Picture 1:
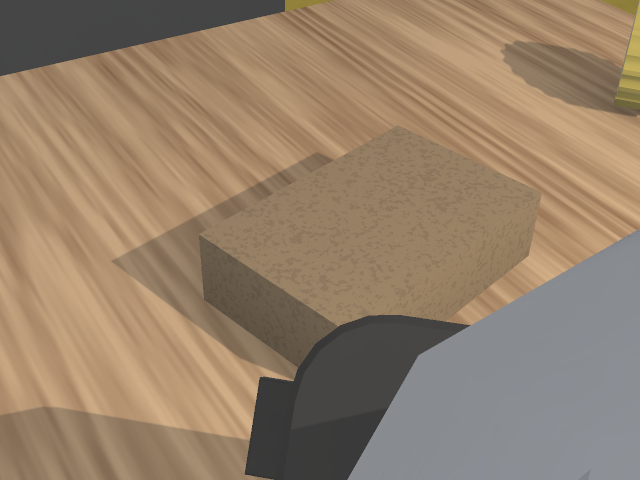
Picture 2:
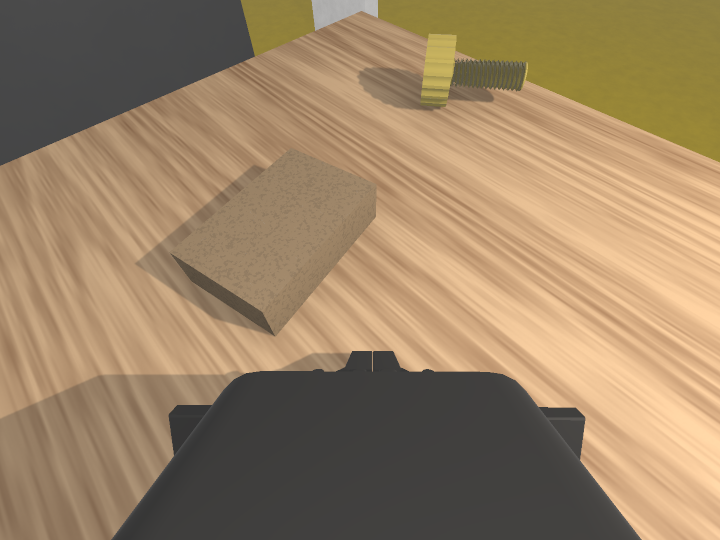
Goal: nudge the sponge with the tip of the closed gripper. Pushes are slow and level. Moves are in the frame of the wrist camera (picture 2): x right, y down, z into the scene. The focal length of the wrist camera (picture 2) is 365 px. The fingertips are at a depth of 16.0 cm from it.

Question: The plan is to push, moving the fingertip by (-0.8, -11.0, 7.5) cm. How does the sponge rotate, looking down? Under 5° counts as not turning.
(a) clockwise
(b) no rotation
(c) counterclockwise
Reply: c

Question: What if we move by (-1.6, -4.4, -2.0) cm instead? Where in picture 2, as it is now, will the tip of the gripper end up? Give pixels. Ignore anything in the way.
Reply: (331, 259)

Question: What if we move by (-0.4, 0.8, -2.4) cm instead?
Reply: (364, 398)
